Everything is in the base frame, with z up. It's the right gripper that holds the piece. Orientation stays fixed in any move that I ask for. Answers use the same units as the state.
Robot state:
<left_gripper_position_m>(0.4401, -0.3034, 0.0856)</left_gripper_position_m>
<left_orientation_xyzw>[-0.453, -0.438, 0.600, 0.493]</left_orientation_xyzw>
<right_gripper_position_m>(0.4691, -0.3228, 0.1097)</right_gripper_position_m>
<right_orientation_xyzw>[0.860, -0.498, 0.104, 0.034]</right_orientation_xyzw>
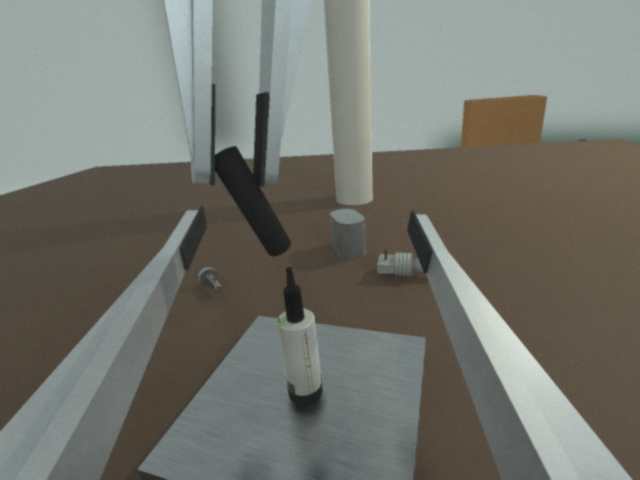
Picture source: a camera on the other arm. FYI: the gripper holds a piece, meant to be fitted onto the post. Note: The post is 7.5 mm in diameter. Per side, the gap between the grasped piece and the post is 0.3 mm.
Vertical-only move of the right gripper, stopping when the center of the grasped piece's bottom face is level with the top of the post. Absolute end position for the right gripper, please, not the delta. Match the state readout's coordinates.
(0.4691, -0.3228, 0.1028)
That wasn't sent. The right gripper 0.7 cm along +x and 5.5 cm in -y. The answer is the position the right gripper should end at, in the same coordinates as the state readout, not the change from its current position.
(0.4761, -0.3778, 0.1097)
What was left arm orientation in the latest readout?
[-0.453, -0.438, 0.600, 0.493]
